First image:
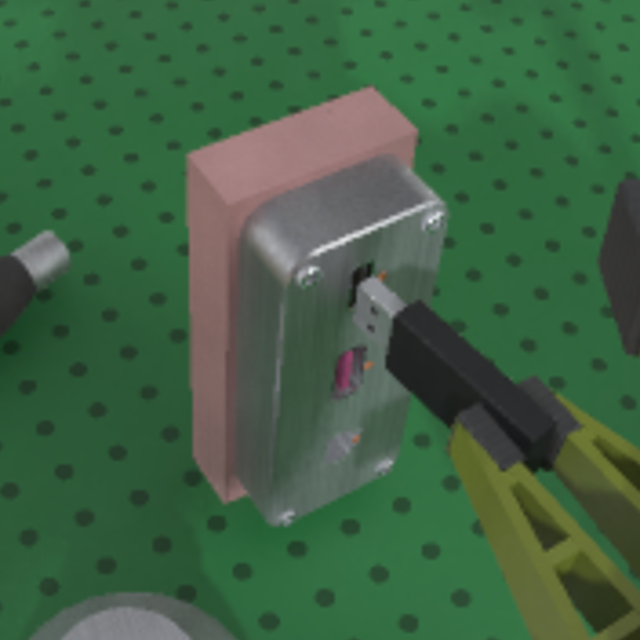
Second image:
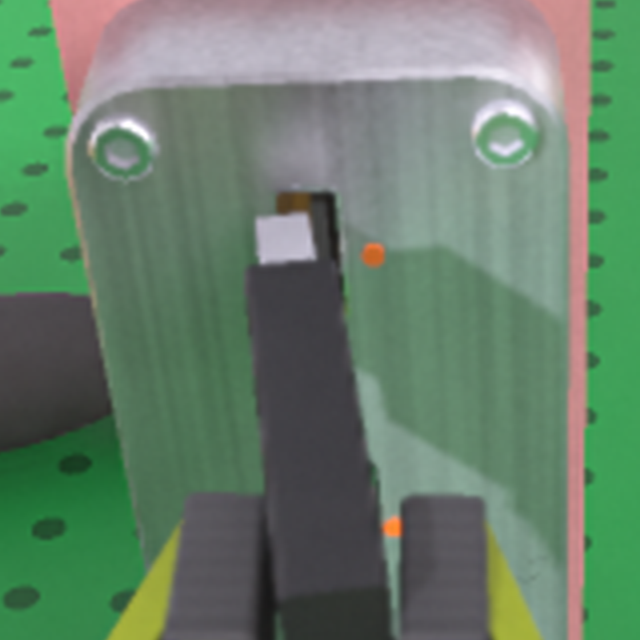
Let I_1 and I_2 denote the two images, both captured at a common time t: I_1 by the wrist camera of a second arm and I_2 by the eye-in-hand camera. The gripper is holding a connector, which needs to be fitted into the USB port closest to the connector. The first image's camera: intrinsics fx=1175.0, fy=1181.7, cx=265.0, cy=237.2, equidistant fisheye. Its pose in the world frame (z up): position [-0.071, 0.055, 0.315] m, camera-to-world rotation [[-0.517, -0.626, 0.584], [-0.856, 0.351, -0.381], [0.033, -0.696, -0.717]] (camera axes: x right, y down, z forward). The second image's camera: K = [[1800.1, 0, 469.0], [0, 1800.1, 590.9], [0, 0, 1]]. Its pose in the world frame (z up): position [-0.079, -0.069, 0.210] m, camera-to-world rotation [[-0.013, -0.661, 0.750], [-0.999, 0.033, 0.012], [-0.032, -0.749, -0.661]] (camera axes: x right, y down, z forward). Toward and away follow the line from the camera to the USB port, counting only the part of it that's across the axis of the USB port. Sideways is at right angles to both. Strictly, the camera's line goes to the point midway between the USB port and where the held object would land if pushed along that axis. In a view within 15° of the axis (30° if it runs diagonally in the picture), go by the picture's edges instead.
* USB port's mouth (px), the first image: (361, 285)
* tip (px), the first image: (362, 298)
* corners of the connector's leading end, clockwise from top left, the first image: (357, 284), (373, 274), (367, 311), (351, 321)
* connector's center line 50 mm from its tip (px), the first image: (532, 453)
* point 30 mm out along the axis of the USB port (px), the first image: (444, 382)
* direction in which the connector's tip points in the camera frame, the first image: [-0.63, -0.58, 0.52]
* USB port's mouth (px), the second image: (311, 256)
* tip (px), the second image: (288, 276)
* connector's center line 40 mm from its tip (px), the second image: (329, 580)
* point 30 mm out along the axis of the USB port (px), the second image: (290, 465)
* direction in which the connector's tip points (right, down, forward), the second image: [-0.15, -0.66, 0.74]
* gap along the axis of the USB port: 3 mm
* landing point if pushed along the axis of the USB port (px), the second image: (290, 256)
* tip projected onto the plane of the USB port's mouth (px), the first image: (354, 288)
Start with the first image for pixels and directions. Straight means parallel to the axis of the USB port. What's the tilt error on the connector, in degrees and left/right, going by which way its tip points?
6.3° left
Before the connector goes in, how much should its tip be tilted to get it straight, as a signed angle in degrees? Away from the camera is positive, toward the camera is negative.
+4.3°
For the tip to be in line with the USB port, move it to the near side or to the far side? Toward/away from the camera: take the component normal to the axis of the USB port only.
far side
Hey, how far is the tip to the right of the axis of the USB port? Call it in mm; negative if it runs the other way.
-2
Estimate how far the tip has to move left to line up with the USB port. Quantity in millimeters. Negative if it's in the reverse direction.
-2
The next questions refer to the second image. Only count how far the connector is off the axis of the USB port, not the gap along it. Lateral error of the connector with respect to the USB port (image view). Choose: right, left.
Left
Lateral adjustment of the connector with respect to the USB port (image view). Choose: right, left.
Right
